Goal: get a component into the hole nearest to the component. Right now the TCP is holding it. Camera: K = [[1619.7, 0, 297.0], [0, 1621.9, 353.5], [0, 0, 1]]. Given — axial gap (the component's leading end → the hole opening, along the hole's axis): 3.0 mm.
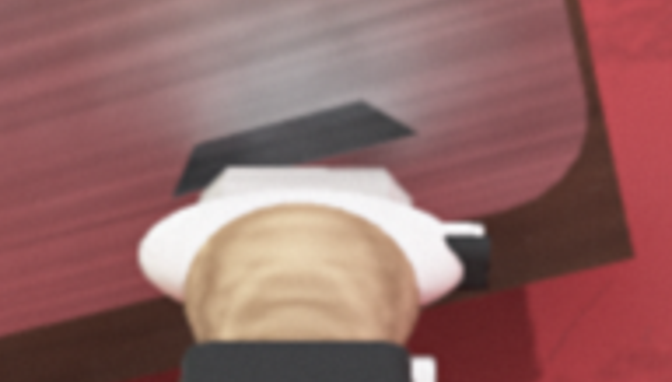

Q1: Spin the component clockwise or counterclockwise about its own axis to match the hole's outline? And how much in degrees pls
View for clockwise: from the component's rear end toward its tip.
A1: Counterclockwise, 17 deg
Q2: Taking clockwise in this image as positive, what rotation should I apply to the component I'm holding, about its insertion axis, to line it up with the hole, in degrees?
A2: -17°
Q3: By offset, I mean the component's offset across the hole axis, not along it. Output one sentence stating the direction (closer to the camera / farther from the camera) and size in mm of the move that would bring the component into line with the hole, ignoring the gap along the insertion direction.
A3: Move it 2.2 mm closer to the camera.
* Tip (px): [306, 180]
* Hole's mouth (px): [285, 144]
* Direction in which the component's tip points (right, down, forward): [0.03, -0.63, 0.78]
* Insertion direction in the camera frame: [0.00, -0.63, 0.78]
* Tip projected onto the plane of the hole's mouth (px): [306, 163]
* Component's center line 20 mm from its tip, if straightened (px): [307, 307]
